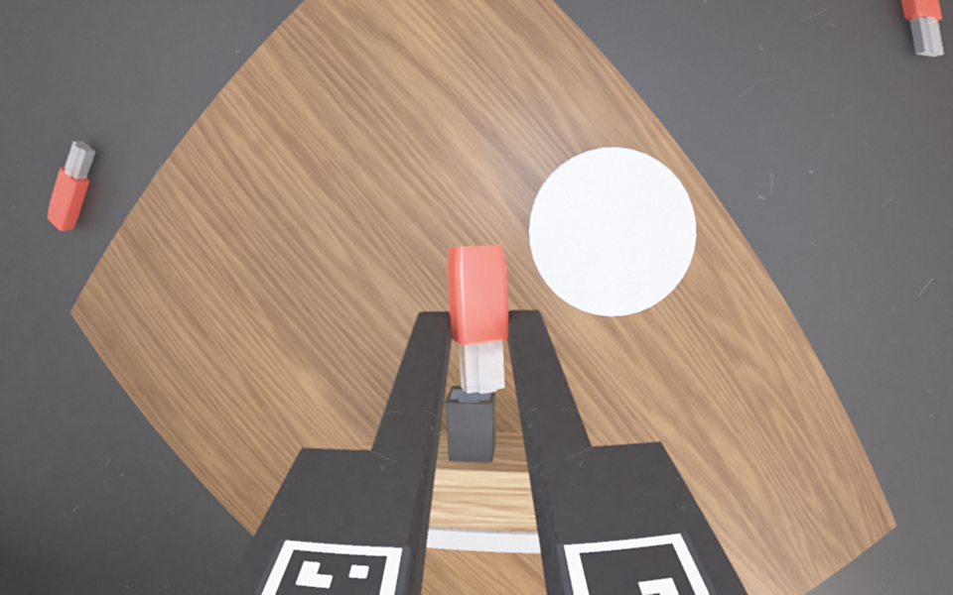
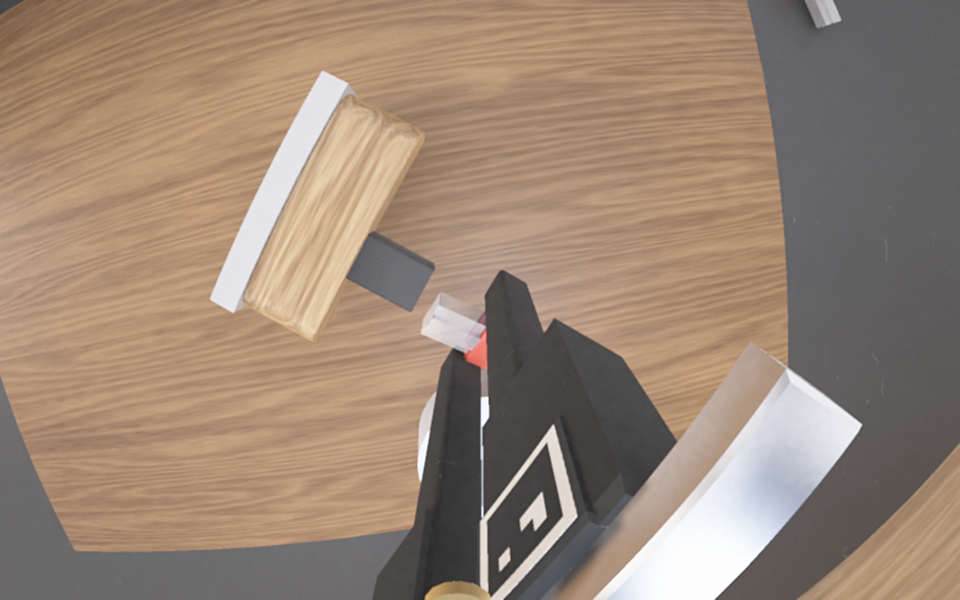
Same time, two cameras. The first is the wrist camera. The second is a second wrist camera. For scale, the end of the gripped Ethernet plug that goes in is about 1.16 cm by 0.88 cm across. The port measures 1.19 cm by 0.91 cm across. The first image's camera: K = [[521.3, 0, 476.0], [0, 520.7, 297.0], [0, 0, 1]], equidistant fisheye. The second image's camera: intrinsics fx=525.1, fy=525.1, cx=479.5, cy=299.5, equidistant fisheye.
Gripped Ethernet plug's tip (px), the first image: (482, 388)
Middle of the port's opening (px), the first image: (470, 394)
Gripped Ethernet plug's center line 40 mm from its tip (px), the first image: (475, 255)
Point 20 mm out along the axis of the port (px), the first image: (468, 334)
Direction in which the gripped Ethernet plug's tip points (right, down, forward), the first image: [0.05, 0.99, 0.10]
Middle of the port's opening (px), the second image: (423, 287)
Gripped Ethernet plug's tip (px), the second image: (430, 312)
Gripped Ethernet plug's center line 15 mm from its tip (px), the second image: (476, 333)
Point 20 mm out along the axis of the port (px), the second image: (482, 318)
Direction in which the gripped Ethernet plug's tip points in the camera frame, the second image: [-0.87, -0.40, -0.29]
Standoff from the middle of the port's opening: 5 mm
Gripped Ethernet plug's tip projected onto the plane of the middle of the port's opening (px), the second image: (415, 304)
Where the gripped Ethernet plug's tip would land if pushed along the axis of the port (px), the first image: (483, 403)

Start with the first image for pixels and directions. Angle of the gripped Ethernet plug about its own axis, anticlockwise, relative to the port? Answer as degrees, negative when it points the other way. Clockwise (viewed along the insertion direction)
24.3

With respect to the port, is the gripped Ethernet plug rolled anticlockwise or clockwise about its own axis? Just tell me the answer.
Anticlockwise

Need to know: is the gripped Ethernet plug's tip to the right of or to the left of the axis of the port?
Right

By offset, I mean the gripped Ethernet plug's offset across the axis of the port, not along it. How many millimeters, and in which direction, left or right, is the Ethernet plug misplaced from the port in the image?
4 mm, right

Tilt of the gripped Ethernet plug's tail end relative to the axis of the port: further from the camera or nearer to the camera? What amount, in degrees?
Further, 7.5°

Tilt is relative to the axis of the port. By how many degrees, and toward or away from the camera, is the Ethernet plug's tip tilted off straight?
7.5 degrees, toward the camera.

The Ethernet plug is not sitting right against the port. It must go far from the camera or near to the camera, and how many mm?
Far from the camera, by 7 mm.

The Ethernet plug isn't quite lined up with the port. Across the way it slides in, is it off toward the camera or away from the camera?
toward
